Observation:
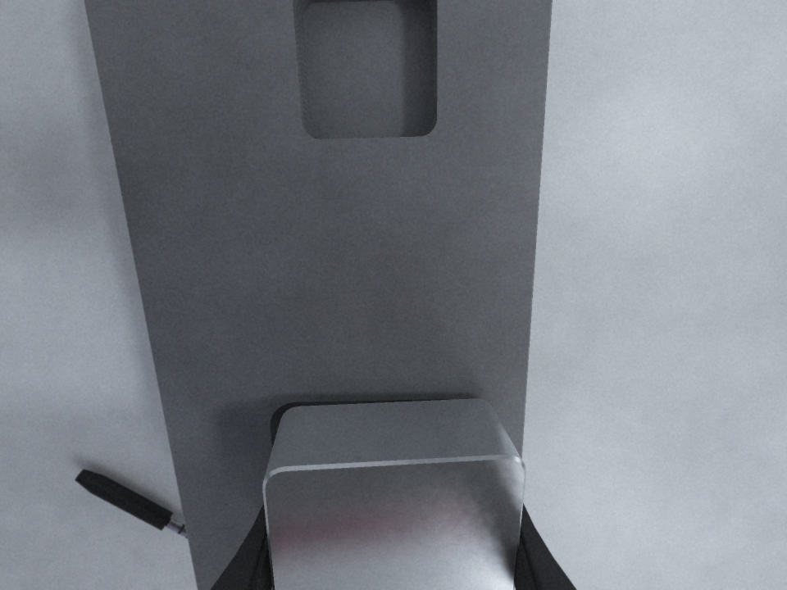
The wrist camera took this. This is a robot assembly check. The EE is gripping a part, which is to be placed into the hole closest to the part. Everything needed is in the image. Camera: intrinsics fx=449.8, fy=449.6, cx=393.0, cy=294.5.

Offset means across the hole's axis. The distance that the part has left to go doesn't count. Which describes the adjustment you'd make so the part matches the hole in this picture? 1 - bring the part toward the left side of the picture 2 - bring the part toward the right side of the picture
1
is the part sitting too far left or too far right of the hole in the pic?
too far right
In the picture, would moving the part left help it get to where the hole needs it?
Yes
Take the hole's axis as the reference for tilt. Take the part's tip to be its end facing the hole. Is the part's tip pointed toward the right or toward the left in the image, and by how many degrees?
Toward the left, 5.1°
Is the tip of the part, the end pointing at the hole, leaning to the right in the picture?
No
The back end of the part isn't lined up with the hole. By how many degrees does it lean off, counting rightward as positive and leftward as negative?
+5.1°
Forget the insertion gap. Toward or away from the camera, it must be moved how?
Away from the camera
